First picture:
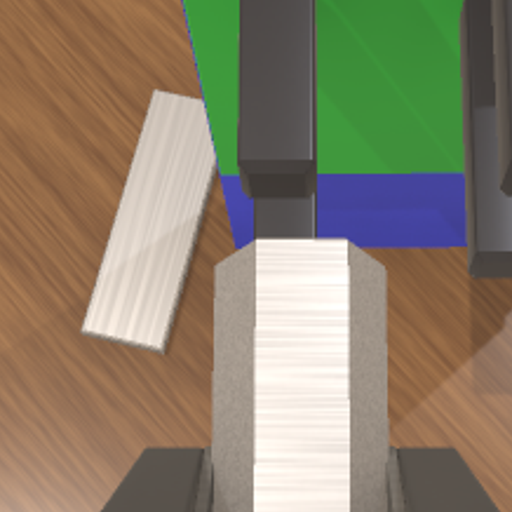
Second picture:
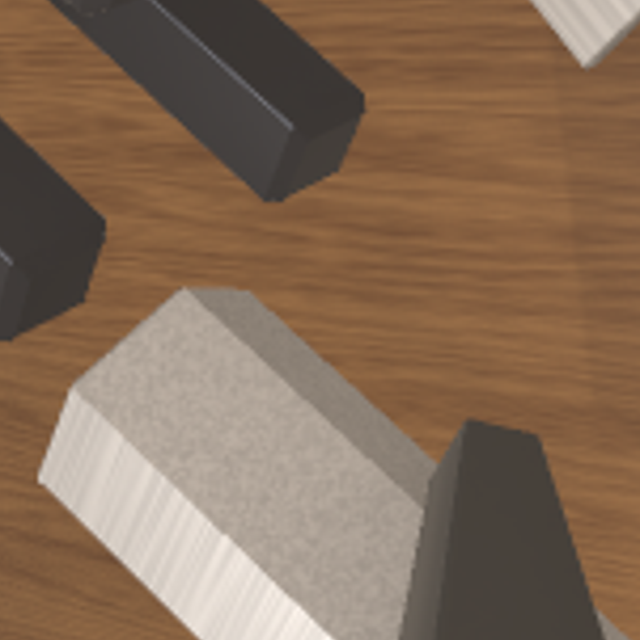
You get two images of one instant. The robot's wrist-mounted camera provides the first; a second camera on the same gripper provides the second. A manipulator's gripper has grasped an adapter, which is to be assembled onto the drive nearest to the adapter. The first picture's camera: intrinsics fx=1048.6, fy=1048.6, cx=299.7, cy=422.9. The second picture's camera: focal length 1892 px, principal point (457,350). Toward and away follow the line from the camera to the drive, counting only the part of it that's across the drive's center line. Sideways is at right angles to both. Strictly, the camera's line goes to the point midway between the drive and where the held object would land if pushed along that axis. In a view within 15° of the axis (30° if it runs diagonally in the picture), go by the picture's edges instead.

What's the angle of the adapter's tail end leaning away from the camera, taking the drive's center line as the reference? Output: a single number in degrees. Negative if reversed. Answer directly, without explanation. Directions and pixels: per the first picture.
1
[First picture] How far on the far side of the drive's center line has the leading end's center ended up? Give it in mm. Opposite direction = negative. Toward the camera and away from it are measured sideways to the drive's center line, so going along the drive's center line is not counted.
-2.7
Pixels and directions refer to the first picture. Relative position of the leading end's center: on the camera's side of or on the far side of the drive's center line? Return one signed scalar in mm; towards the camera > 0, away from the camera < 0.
2.7
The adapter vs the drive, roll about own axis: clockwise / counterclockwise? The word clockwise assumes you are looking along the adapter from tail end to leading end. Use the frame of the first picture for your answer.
clockwise
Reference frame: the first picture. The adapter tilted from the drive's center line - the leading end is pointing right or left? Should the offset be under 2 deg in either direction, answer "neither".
neither
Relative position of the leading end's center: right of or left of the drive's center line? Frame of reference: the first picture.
right
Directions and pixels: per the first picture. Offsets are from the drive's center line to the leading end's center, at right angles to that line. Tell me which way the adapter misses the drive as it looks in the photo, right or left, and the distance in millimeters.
Right, 2.8 millimeters
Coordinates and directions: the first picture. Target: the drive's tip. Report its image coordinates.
(277,186)
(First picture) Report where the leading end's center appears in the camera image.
(300,264)
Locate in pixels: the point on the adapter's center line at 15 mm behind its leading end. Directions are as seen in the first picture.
(300,386)
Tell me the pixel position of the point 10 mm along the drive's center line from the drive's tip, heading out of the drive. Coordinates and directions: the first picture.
(277,262)
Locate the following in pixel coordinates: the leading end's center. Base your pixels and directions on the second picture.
(142,380)
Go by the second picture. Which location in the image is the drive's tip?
(58,290)
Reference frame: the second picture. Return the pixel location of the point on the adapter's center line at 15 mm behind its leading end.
(288,519)
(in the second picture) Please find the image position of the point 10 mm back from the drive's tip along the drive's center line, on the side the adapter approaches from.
(147,378)
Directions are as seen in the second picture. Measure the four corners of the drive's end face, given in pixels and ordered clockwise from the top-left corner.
(28,276), (108,236), (86,304), (8,344)
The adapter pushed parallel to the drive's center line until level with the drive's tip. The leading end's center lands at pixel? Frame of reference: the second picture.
(39,278)
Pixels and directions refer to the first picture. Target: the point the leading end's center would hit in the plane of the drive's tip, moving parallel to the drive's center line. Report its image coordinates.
(300,176)
